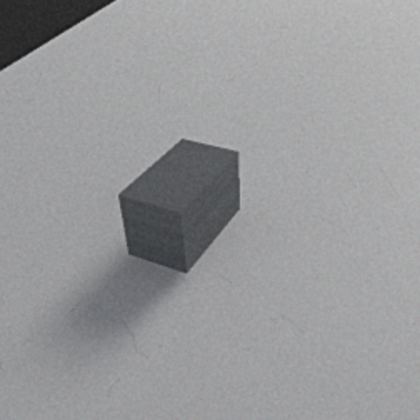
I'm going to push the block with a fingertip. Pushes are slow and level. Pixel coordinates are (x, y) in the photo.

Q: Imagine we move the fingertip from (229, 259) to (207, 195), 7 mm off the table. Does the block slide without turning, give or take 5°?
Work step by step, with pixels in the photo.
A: In the photo, it goes mostly up.
The center of mass is at (184, 202). Projected to the push's height, it's at (185, 214).
The push's line passes right of the center of mass.
Pushing up, right of the center of mass, turns it counterclockwise.
Answer: No.
